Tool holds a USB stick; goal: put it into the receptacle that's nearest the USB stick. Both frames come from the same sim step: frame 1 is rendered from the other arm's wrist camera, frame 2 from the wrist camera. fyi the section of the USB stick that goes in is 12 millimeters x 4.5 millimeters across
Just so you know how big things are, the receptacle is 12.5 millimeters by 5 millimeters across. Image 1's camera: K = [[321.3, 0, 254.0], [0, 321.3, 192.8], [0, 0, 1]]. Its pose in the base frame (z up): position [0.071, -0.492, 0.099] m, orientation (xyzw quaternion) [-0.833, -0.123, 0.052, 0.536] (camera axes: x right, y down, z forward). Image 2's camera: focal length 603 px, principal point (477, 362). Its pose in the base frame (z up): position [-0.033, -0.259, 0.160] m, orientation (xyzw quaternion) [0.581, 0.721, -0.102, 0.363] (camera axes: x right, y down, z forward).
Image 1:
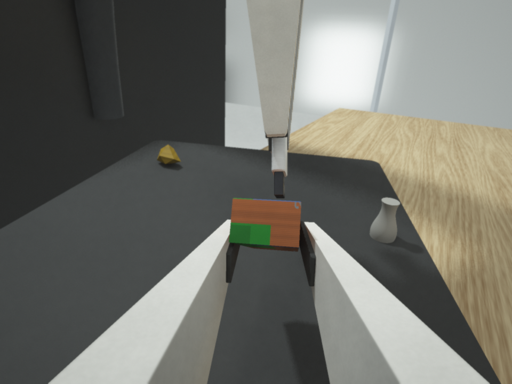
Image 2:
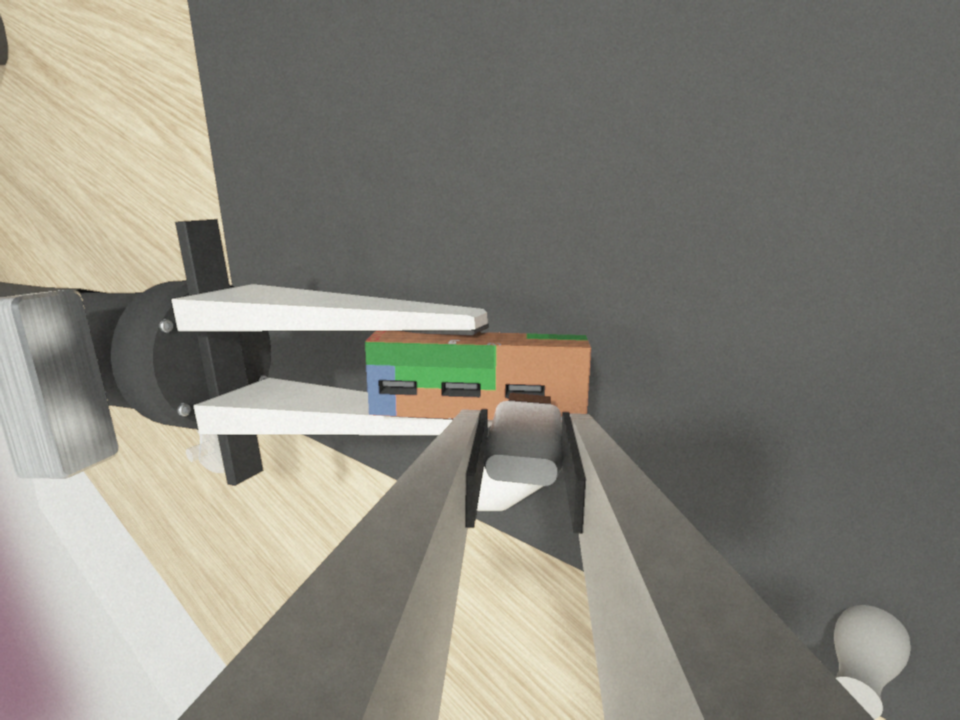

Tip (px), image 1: (279, 196)
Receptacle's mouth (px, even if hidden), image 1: (279, 217)
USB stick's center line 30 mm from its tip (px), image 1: (279, 140)
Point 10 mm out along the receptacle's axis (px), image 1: (281, 197)
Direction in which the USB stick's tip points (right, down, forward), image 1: [-0.01, 0.99, -0.15]
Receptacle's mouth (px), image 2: (524, 391)
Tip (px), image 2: (529, 401)
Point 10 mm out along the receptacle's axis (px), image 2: (524, 403)
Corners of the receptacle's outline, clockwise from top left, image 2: (504, 383), (545, 384), (544, 400), (504, 398)
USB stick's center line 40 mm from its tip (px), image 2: (523, 454)
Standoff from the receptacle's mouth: 0.0107 m
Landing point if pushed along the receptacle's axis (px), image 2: (529, 389)
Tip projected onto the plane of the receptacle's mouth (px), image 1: (278, 217)
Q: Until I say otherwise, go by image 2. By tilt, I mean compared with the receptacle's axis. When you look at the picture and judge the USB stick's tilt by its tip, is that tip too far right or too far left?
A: The tip is too far right.
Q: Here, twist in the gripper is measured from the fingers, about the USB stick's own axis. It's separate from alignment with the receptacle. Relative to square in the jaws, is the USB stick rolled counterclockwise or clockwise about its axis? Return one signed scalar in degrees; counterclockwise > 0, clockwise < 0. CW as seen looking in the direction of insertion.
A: -2
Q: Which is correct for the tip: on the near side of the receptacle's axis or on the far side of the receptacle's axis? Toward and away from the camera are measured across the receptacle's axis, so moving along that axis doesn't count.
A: Near side
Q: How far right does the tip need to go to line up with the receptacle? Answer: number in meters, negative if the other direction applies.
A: -0.0015
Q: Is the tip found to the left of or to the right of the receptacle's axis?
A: Right
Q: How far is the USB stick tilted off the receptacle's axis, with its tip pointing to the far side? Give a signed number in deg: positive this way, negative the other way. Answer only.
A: 3
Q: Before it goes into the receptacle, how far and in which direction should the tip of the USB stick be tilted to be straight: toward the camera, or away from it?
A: 3° toward the camera
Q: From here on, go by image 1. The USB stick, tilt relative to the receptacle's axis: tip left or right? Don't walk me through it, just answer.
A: Right
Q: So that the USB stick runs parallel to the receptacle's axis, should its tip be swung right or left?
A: Left
